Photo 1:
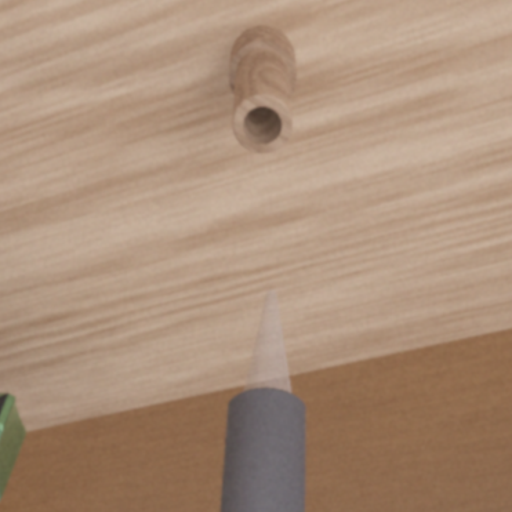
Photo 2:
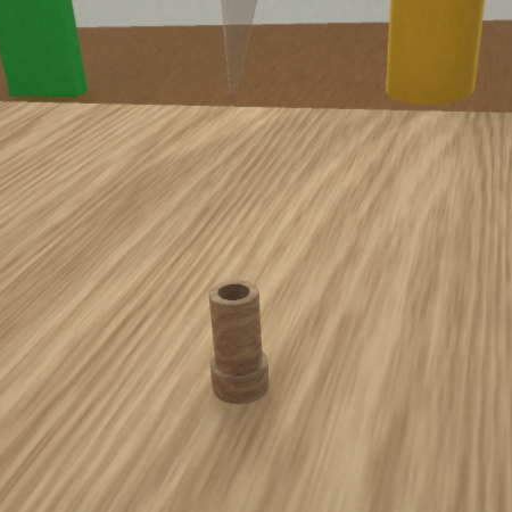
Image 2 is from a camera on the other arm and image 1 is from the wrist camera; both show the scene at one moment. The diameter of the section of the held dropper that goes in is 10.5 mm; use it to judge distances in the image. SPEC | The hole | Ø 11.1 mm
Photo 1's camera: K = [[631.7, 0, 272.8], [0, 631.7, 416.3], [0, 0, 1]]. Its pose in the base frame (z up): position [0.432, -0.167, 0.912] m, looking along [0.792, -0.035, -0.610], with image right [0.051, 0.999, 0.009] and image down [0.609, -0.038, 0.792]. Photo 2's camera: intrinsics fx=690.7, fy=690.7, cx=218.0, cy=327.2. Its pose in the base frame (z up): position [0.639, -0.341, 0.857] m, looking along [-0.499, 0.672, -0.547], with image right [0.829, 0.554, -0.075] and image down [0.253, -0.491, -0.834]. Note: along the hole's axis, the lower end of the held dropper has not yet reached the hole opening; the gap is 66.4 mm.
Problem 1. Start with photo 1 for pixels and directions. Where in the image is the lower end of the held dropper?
(271, 292)
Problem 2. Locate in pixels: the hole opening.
(262, 125)
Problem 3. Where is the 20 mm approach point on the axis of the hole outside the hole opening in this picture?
(262, 164)
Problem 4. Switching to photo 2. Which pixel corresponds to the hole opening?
(233, 291)
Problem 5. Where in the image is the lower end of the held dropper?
(233, 92)
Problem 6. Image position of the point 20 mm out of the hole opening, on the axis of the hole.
(229, 238)
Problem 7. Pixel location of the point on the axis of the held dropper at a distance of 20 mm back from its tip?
(237, 19)
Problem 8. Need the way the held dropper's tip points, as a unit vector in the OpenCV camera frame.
[-0.05, 0.75, 0.66]
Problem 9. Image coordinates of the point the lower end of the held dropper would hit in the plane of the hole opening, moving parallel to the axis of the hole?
(245, 291)
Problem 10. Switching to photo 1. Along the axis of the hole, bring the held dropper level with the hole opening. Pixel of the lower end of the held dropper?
(269, 137)
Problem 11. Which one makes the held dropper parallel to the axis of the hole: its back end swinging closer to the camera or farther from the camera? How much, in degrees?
Closer, 11°
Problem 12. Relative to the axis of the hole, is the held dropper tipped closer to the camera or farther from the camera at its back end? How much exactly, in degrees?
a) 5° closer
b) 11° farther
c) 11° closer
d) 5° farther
b
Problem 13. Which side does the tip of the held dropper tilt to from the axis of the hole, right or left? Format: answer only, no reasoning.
Right
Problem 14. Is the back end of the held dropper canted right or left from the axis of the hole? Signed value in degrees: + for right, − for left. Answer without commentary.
-2
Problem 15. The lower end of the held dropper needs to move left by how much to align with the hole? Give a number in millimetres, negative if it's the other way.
2.1
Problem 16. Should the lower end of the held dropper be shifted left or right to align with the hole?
Left
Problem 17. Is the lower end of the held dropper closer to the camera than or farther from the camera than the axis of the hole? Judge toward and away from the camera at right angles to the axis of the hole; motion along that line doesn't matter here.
Farther
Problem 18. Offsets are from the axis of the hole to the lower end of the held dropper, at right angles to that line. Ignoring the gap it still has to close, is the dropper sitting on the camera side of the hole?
No
